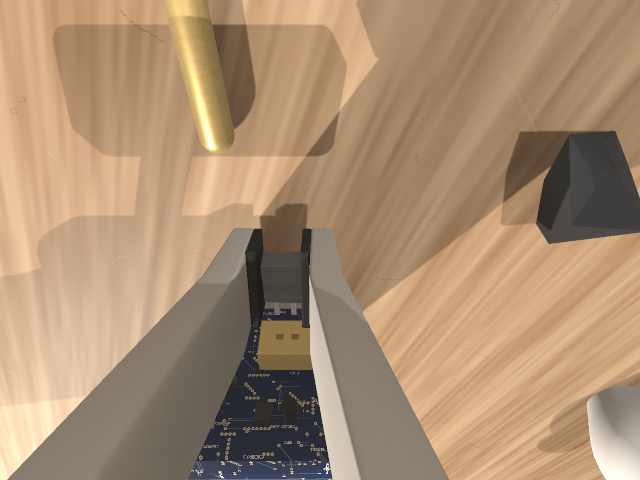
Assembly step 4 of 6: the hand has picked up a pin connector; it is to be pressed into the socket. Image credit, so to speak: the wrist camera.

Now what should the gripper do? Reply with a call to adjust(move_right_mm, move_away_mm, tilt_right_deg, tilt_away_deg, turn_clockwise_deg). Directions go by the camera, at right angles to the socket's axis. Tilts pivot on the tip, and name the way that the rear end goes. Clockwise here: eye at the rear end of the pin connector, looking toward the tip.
adjust(0.0, -0.1, 0, 0, 0)

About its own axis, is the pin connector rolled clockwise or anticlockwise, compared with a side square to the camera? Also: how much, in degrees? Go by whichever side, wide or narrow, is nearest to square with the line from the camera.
clockwise, 7°

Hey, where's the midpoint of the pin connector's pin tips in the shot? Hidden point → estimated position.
(285, 313)

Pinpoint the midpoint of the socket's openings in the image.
(287, 336)

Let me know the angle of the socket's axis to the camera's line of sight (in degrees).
37°

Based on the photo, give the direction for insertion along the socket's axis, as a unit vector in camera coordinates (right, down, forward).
[0.00, 0.76, 0.64]

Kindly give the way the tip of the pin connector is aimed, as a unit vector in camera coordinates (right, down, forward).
[-0.01, 0.76, 0.65]

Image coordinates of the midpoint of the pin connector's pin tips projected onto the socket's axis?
(285, 313)

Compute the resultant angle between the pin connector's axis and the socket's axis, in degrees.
0°
